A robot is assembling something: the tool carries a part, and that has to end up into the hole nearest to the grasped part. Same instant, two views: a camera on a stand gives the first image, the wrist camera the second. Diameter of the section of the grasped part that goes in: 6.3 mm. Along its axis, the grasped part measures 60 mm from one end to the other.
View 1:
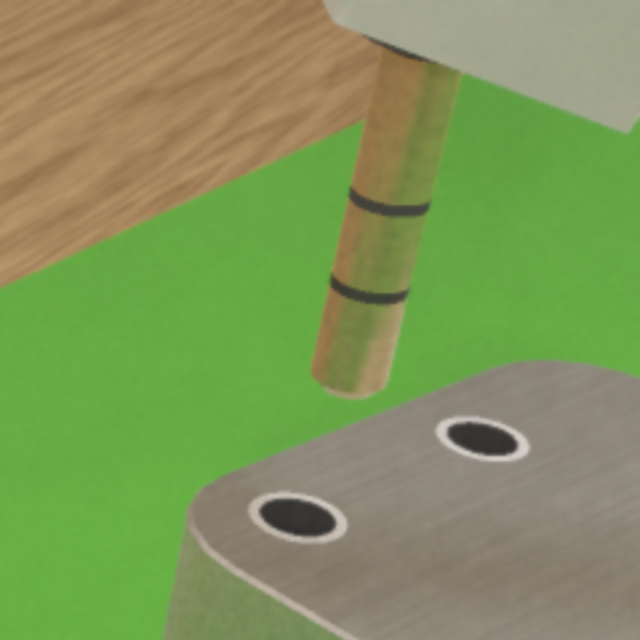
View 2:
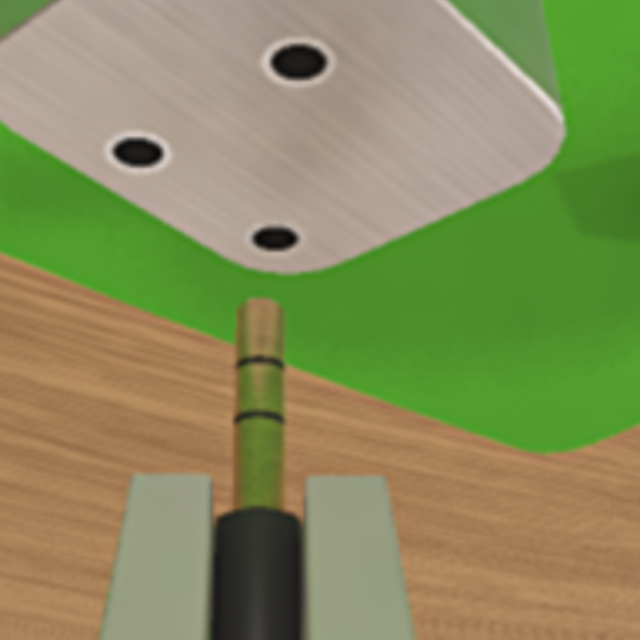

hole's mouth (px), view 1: x=297, y=517
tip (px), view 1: x=345, y=386
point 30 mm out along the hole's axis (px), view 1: x=372, y=188
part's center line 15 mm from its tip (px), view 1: x=384, y=219
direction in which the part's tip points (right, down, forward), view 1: [-0.07, 0.83, 0.55]
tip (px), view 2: x=260, y=305
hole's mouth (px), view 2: x=275, y=238
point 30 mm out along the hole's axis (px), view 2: x=274, y=439
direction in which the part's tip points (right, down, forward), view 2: [0.01, -0.79, 0.61]
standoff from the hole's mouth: 11.8 mm
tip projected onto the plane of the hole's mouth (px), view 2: x=261, y=230
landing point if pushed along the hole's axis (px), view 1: x=317, y=508

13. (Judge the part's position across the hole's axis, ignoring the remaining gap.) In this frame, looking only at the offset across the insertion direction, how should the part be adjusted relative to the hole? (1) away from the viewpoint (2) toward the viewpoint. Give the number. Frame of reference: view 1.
2

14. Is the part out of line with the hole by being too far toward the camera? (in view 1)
No

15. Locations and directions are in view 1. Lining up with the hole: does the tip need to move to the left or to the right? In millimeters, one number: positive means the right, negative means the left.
-1.5

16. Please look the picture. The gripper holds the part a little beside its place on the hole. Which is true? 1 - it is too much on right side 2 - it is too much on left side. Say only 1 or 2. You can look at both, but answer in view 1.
1
